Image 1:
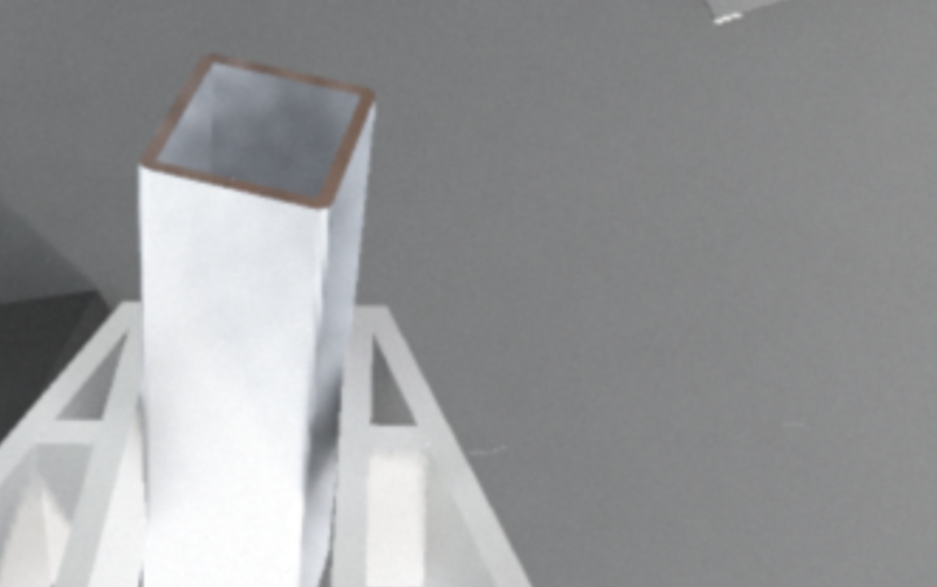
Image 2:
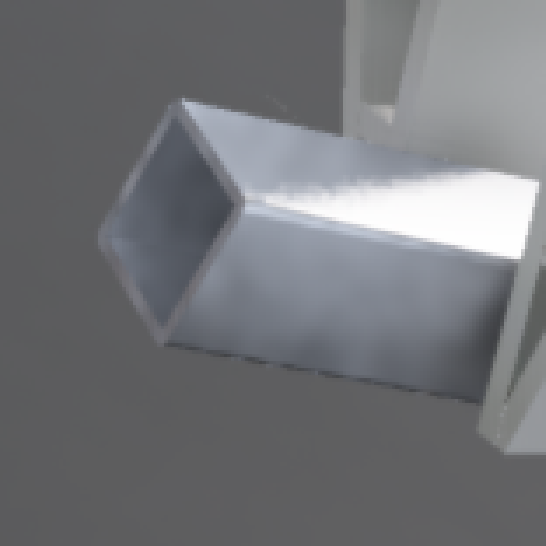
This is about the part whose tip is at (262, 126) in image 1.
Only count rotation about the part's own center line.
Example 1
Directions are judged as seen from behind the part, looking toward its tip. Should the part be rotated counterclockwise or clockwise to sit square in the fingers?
clockwise

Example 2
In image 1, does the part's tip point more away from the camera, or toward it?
toward

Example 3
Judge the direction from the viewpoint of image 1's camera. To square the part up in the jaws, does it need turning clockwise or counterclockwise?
counterclockwise

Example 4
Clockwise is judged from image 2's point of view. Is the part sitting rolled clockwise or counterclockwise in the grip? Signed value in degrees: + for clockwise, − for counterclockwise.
+13

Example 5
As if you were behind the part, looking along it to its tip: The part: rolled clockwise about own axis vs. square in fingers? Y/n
no
